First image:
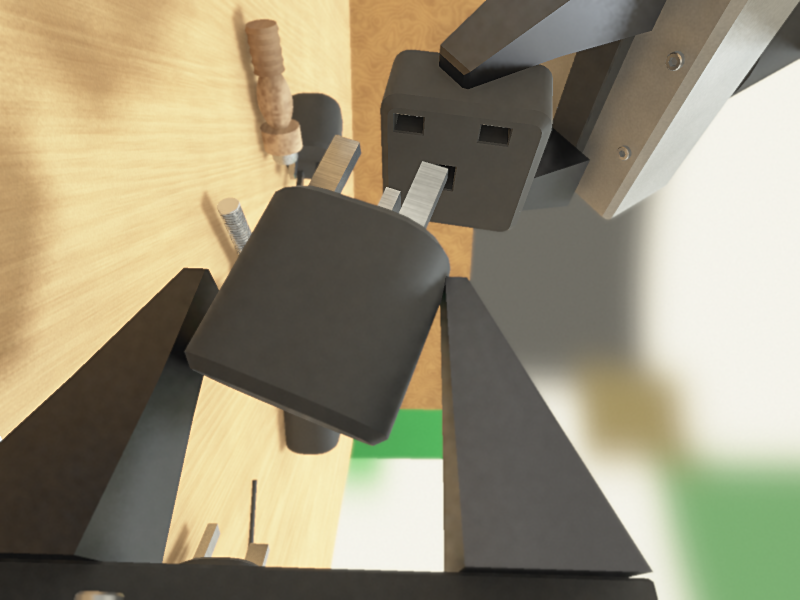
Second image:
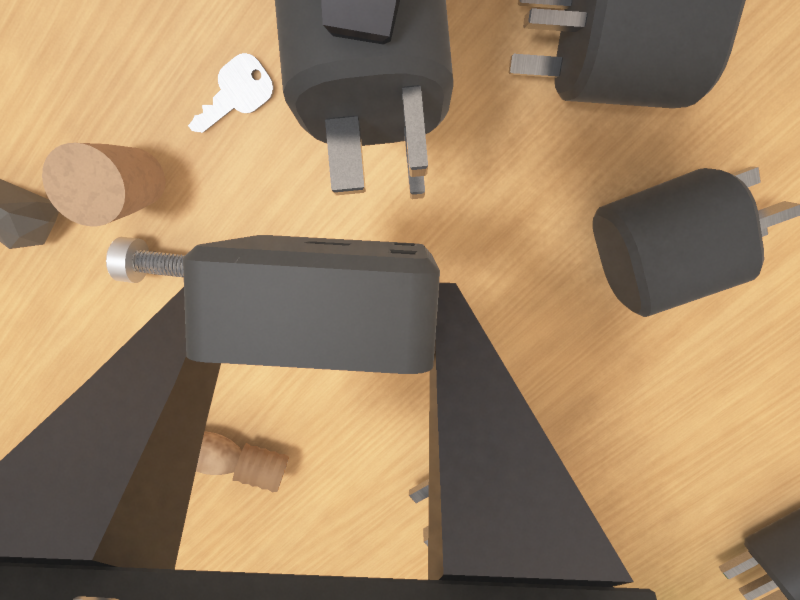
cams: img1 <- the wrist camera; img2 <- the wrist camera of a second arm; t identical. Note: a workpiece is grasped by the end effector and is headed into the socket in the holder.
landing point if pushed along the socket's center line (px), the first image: (402, 144)
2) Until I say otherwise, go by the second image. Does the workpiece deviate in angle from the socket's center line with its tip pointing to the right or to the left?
right
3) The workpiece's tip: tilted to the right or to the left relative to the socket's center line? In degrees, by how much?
right, 7.6 degrees
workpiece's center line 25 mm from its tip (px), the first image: (354, 262)
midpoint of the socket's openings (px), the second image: (361, 245)
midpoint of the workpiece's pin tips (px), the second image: (379, 189)
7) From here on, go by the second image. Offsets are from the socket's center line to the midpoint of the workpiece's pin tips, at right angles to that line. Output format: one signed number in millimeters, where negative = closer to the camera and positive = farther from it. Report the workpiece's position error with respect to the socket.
12.3
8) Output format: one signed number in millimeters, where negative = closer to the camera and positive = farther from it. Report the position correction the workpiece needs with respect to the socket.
-12.3
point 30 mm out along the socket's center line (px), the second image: (366, 102)
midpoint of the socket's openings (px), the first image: (447, 158)
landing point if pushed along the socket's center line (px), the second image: (377, 242)
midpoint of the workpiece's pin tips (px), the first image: (393, 179)
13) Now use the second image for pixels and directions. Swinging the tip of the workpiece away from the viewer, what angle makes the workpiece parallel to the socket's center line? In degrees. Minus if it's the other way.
12.3
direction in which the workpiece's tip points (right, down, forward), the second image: [0.09, 1.00, -0.01]
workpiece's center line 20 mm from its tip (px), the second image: (372, 108)
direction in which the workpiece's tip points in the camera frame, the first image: [0.36, -0.87, 0.32]
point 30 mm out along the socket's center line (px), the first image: (432, 246)
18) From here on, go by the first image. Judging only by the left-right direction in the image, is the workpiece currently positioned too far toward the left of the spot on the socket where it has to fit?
Yes
